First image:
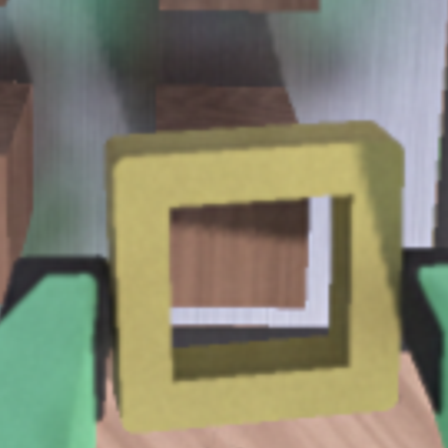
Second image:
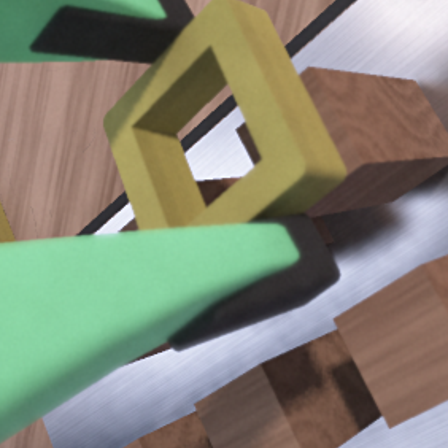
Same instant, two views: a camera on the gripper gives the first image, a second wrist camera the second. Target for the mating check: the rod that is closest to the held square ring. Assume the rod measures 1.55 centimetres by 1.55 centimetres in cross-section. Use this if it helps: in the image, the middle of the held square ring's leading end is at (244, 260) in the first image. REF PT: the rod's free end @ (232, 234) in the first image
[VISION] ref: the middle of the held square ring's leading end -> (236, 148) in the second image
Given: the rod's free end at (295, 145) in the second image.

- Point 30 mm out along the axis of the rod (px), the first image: (250, 352)
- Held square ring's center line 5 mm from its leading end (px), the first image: (255, 279)
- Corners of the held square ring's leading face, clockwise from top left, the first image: (103, 135), (380, 118), (374, 376), (112, 398)
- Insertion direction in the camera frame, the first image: [-0.01, -0.28, 0.96]
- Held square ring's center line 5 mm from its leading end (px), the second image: (206, 144)
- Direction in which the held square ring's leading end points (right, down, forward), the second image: [0.59, 0.11, 0.80]
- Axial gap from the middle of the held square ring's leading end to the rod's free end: 10.9 mm
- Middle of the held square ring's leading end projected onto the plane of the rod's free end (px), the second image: (288, 146)
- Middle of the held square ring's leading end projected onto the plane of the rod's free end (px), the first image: (238, 224)
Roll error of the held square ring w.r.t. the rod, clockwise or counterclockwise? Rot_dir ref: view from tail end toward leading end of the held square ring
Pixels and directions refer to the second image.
Counterclockwise
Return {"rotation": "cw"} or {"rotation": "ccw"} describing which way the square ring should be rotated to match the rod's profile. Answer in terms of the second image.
{"rotation": "cw"}
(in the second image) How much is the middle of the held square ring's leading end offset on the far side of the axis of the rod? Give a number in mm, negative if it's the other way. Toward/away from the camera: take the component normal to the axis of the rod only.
+1.3
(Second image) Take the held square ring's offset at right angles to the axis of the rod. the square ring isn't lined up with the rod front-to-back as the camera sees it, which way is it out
back, away from the camera
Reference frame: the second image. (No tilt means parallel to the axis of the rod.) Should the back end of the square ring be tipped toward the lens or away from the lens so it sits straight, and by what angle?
Toward the lens, 4.0°
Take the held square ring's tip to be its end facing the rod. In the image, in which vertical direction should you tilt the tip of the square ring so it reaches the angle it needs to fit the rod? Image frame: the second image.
Up
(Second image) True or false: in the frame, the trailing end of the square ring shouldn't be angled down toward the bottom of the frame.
False
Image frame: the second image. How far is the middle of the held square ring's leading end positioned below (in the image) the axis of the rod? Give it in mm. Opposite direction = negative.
+0.1
